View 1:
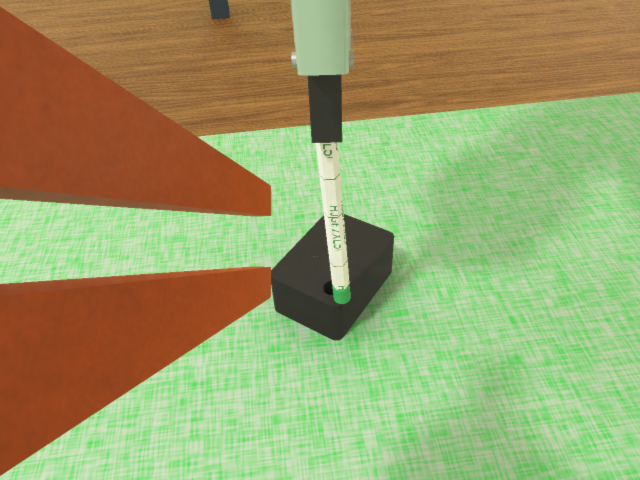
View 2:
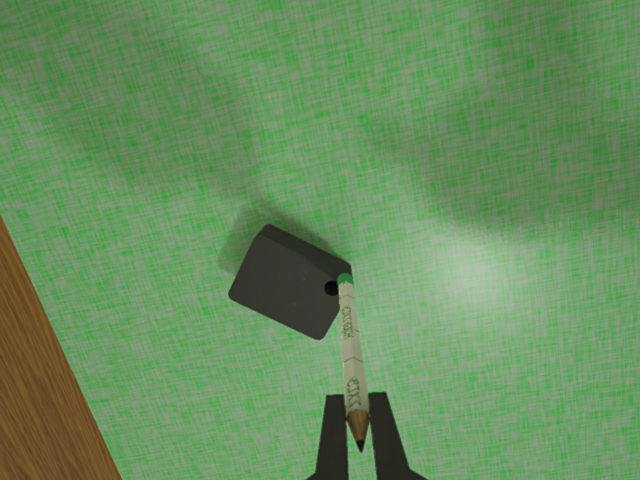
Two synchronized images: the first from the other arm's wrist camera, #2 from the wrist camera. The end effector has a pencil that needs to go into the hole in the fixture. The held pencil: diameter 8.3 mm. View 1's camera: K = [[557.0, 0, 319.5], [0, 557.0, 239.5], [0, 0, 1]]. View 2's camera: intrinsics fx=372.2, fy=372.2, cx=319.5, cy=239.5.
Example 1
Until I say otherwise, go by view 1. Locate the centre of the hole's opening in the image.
x=332, y=287

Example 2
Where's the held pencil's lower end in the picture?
x=342, y=298

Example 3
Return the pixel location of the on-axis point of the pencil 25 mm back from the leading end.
x=338, y=264

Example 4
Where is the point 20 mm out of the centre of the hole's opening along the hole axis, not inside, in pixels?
x=331, y=260

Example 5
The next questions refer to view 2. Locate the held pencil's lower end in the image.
x=344, y=279

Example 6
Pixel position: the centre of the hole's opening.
x=332, y=288

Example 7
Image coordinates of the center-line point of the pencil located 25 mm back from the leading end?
x=346, y=300

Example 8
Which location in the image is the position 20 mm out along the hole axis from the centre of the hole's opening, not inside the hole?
x=332, y=303

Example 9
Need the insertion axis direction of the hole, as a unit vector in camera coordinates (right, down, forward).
[0.04, -0.27, 0.96]

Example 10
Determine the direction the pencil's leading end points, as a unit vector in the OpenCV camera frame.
[0.02, -0.32, 0.95]

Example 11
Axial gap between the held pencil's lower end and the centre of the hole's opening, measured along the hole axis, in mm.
0.3 mm

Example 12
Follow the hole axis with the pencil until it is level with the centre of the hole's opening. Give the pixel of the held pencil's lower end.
x=344, y=279

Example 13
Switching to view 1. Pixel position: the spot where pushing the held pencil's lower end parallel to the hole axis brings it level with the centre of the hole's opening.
x=342, y=299

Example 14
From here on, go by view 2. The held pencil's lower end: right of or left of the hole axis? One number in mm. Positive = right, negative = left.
7.2

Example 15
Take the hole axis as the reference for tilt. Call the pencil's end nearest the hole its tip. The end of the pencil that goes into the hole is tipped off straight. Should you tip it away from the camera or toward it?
away

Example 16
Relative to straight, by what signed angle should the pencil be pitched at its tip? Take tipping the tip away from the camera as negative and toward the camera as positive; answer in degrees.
-3.1°

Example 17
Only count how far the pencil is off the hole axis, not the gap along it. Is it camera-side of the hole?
Yes.

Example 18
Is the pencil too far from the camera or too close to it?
Too close to the camera, by 5.5 mm.
